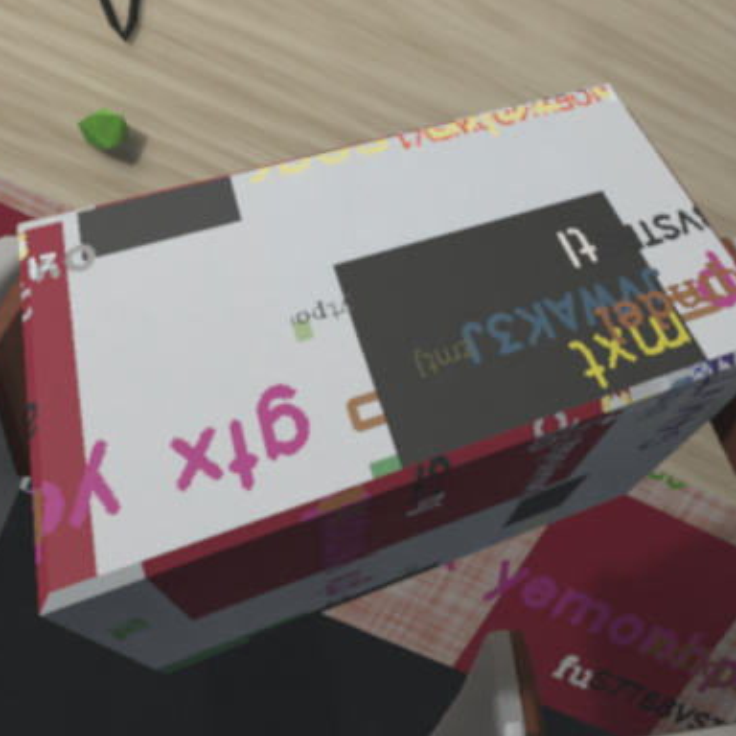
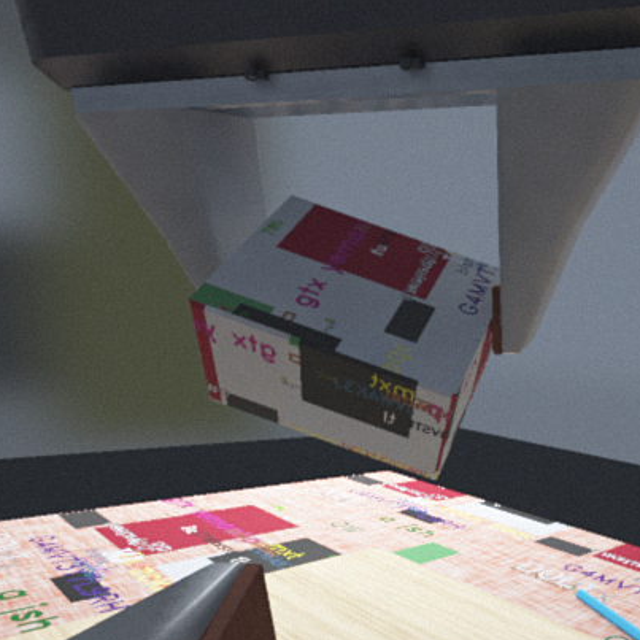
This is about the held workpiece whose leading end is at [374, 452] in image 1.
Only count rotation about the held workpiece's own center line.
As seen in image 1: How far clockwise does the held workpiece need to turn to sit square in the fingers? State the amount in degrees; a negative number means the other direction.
19
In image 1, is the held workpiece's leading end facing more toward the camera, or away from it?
away
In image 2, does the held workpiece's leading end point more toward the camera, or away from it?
toward
